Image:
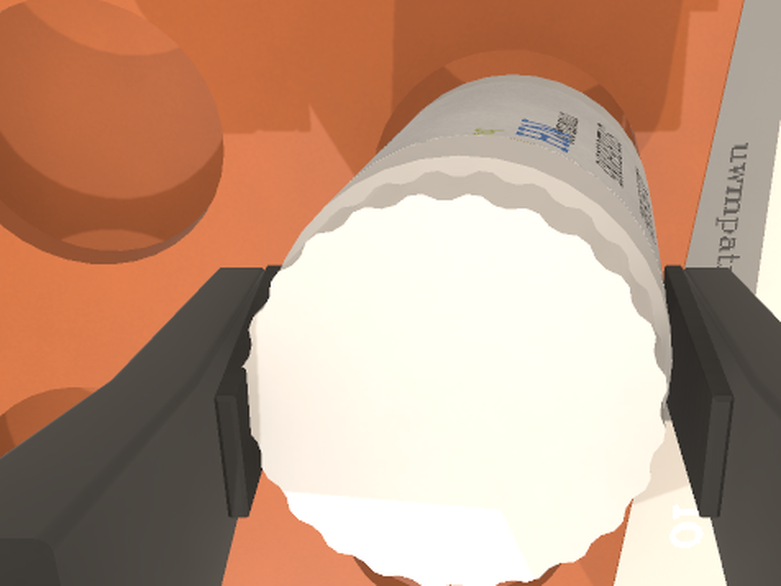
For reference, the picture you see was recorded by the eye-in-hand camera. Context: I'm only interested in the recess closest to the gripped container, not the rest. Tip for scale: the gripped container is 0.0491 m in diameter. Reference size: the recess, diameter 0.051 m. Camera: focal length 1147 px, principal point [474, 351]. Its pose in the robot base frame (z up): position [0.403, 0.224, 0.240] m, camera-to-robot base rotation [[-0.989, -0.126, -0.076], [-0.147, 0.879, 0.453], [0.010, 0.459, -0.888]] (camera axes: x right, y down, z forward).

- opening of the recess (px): [507, 185]
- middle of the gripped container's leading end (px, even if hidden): [514, 210]
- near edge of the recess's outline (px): [491, 50]
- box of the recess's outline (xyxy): [372, 49, 641, 306]
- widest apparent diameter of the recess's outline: 269 px
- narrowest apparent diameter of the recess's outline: 255 px
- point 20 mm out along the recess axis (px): [511, 223]
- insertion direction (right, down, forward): [-0.01, -0.46, 0.89]
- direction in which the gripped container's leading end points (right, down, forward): [0.11, -0.35, 0.93]
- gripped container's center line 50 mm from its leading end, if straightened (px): [528, 331]
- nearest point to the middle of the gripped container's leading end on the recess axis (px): [509, 202]
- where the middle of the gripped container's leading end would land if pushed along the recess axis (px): [512, 193]
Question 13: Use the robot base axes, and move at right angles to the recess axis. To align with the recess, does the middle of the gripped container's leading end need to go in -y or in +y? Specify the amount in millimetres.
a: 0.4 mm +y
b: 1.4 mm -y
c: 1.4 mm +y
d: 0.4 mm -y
b
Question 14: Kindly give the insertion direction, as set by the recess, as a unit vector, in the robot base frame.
[0.00, 0.00, -1.00]
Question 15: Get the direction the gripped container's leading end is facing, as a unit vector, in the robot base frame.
[-0.14, 0.10, -0.99]
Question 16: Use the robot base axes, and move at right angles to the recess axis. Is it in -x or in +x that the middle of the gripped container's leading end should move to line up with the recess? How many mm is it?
+x, 1.3 mm
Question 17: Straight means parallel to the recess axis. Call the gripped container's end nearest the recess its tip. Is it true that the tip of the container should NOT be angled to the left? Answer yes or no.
no
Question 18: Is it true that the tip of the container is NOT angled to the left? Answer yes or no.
yes
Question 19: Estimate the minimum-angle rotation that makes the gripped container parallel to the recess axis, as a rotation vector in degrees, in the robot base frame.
[-6, -8, 0]
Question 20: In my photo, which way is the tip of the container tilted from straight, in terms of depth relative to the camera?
Away from the camera
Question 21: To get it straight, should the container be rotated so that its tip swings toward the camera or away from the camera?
Toward the camera
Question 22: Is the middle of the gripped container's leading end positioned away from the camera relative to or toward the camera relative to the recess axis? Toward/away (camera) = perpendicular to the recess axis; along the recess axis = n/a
away
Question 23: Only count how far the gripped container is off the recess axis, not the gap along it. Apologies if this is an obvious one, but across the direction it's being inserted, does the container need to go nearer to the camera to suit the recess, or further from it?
nearer
